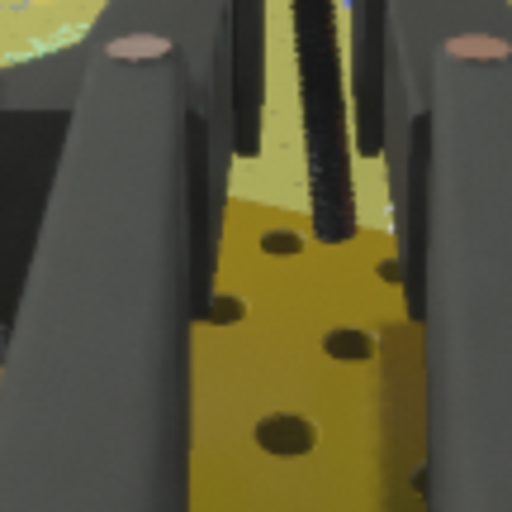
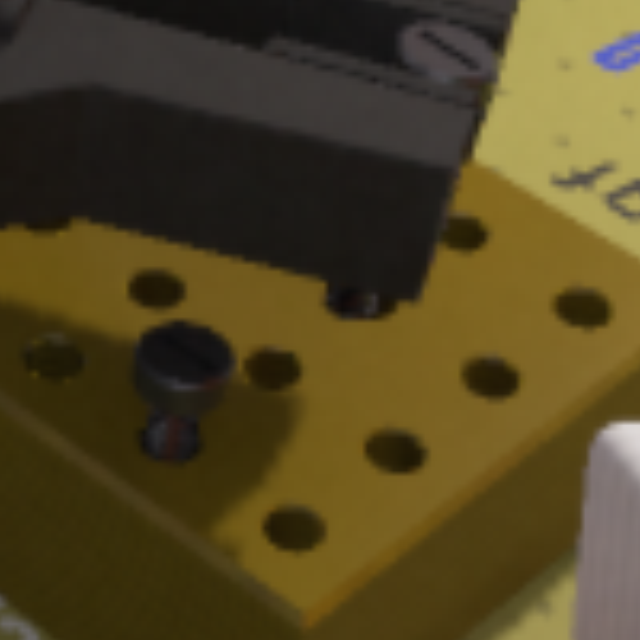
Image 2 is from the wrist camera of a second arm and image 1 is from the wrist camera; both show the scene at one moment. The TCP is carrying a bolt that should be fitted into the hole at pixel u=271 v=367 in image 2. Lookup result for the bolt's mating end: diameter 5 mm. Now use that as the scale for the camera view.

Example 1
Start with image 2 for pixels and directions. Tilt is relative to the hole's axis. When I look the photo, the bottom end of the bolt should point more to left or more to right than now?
right
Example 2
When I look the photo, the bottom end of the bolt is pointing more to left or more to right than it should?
left
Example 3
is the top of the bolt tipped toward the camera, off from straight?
no
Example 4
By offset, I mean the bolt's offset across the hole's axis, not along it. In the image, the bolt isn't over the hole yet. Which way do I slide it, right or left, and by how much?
Left, 5.7 mm
